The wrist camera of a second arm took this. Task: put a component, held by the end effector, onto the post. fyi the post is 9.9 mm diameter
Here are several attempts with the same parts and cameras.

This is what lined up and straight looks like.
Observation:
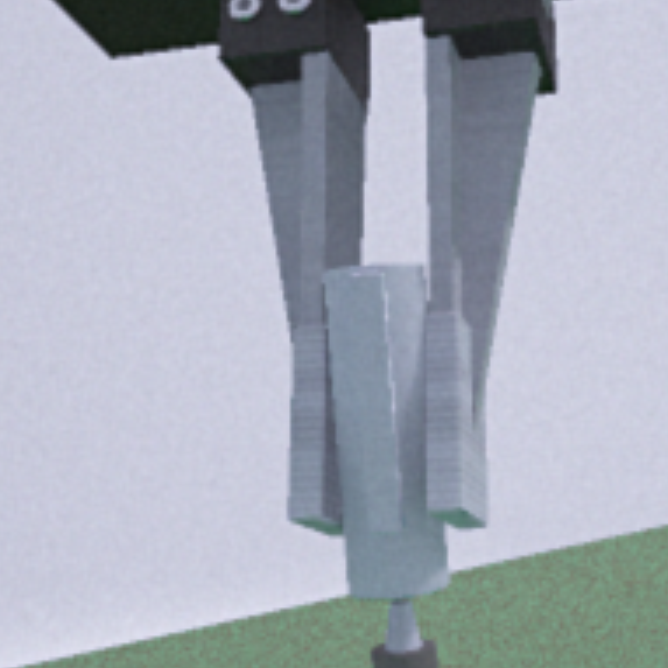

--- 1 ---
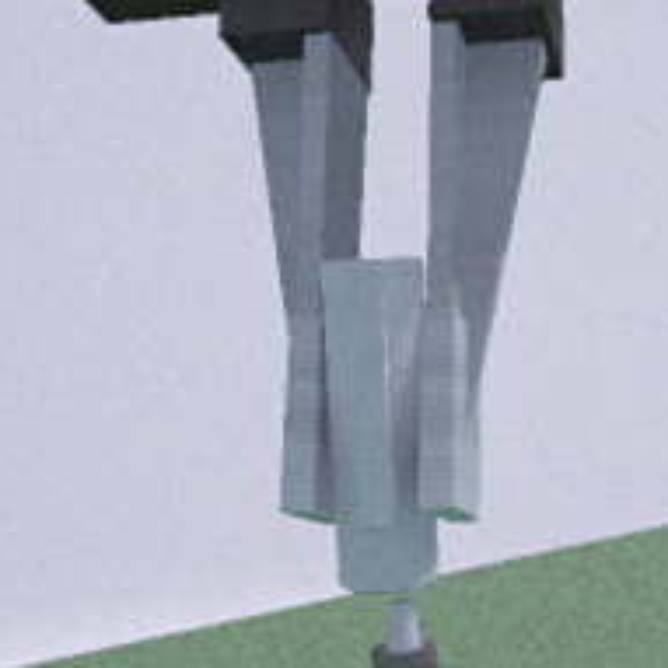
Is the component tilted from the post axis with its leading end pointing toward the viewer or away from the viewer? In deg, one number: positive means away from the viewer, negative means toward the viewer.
3

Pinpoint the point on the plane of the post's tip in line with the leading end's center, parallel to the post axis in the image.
(390, 601)

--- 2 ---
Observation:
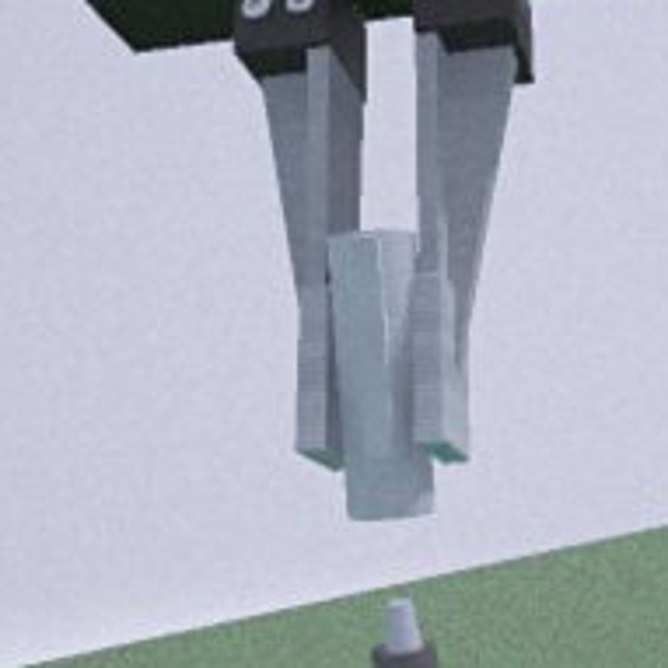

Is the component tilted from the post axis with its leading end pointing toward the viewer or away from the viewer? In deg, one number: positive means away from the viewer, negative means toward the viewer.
-2

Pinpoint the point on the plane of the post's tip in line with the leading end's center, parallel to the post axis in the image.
(396, 571)

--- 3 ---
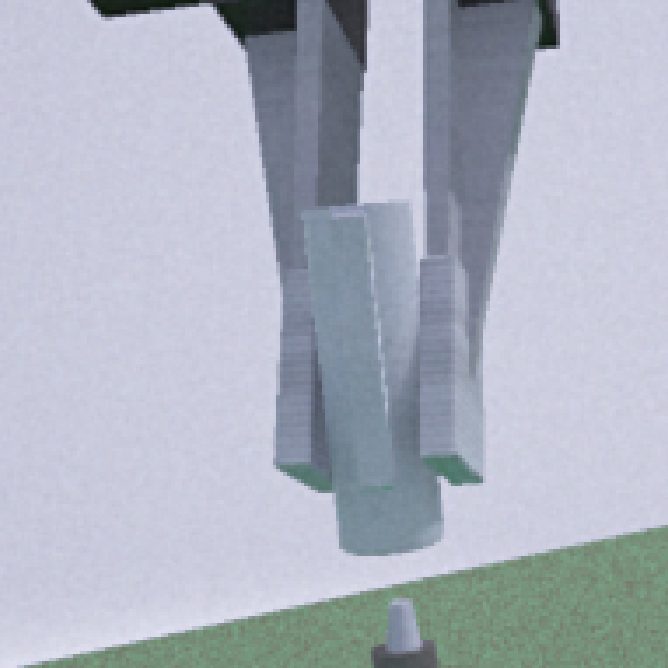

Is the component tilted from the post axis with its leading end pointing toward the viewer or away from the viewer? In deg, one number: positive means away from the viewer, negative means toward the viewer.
6

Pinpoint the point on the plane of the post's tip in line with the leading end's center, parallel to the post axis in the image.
(398, 611)

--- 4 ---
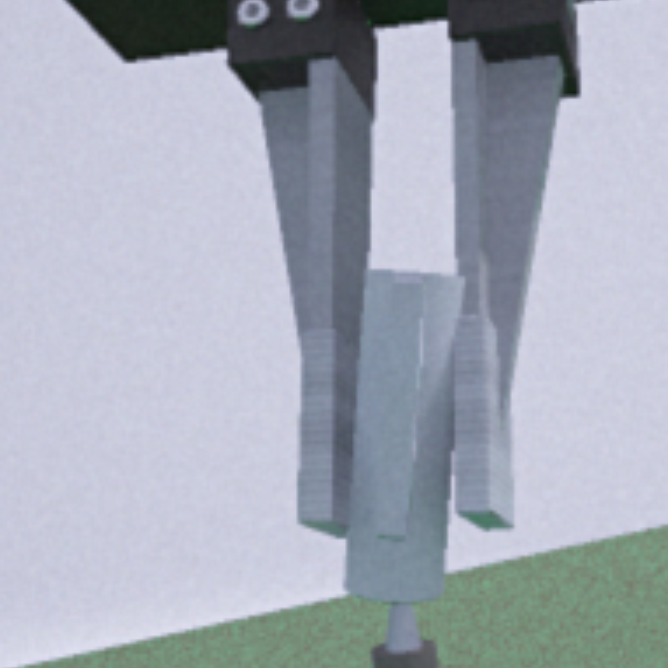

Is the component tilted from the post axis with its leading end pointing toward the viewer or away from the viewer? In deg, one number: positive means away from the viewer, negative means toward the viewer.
3

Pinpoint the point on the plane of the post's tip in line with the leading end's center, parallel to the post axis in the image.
(394, 599)

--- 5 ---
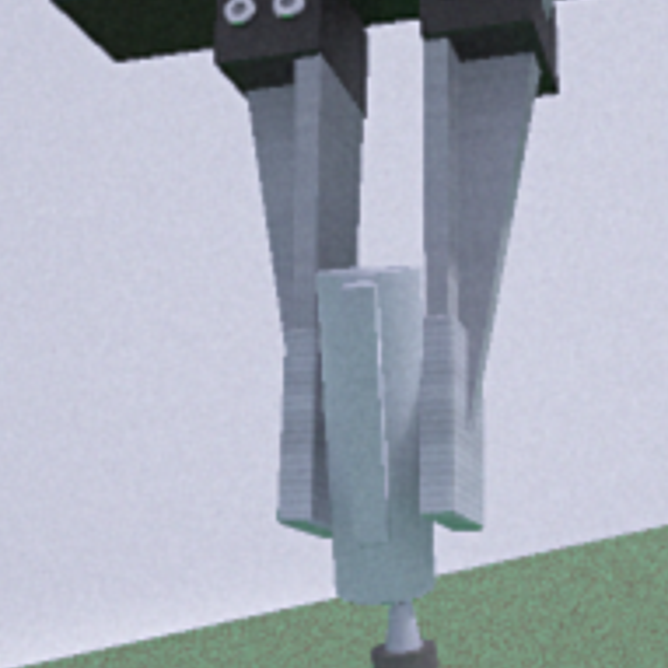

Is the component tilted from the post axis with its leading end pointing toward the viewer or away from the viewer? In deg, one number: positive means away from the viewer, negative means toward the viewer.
9

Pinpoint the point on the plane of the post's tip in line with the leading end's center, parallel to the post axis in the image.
(386, 600)

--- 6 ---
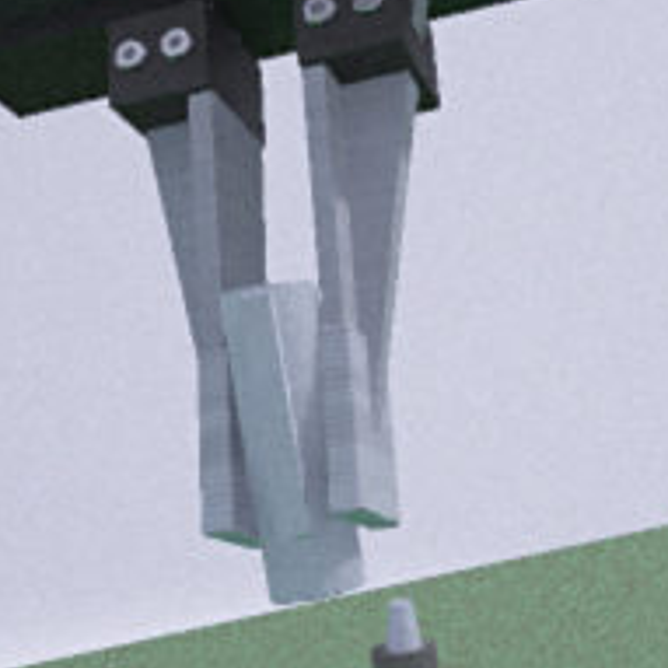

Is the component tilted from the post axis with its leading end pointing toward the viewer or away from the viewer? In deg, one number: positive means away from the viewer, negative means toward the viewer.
-2

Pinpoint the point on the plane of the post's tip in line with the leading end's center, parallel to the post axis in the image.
(319, 597)

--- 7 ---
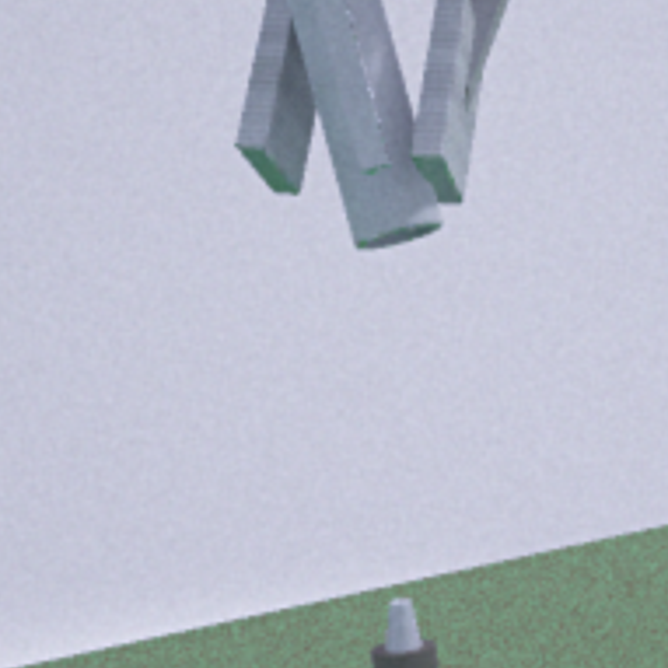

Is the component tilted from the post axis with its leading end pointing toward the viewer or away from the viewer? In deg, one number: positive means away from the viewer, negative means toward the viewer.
-3

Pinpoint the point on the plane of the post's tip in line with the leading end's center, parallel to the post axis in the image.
(426, 579)
